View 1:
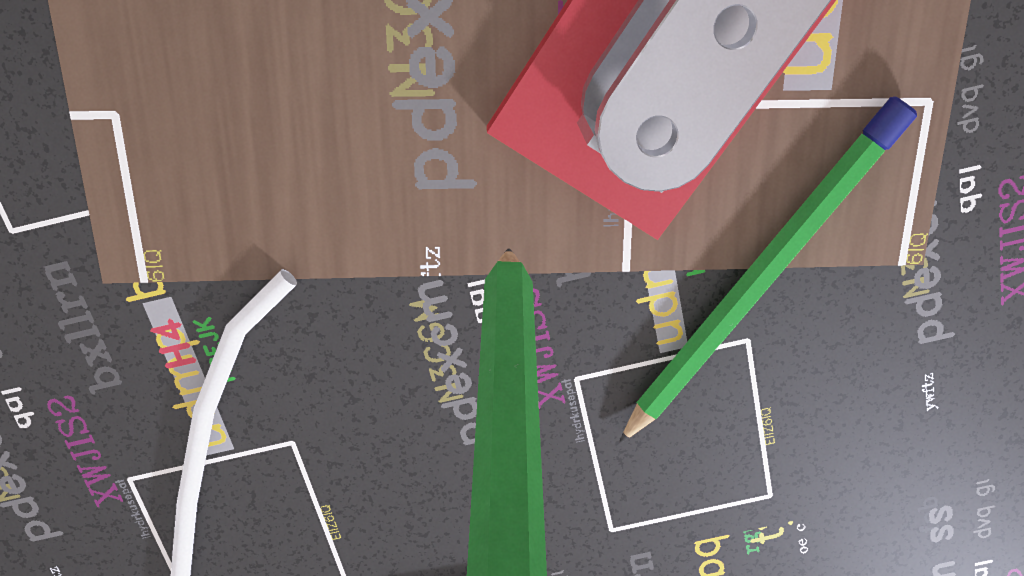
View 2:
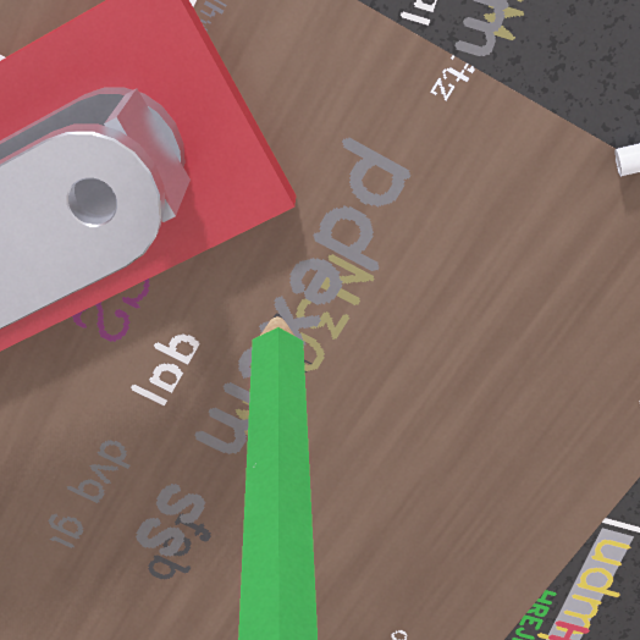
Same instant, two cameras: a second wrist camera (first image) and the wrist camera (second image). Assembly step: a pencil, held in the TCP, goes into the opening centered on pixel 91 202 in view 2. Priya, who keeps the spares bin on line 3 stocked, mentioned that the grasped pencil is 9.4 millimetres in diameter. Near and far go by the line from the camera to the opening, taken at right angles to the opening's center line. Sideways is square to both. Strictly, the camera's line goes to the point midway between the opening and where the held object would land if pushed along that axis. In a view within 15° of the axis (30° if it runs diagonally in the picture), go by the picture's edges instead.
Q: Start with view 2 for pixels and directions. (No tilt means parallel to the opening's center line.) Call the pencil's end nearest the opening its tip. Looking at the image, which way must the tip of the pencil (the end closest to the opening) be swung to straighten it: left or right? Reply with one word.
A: right

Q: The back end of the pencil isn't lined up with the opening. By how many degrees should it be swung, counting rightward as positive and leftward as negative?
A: -3°

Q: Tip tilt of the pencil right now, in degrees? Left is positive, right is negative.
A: +3°

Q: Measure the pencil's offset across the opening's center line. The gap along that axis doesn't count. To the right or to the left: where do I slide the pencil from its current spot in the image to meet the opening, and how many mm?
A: To the left, 39.4 mm

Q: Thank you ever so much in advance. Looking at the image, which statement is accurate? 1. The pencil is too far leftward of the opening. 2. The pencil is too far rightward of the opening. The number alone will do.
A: 2

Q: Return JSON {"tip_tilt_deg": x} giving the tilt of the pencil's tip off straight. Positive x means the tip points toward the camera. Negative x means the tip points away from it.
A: {"tip_tilt_deg": -2}

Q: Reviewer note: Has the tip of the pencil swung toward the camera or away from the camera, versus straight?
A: The tip has swung 2° away from the camera.

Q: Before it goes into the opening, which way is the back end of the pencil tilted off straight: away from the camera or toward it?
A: The back end is tilted 2° toward the camera.
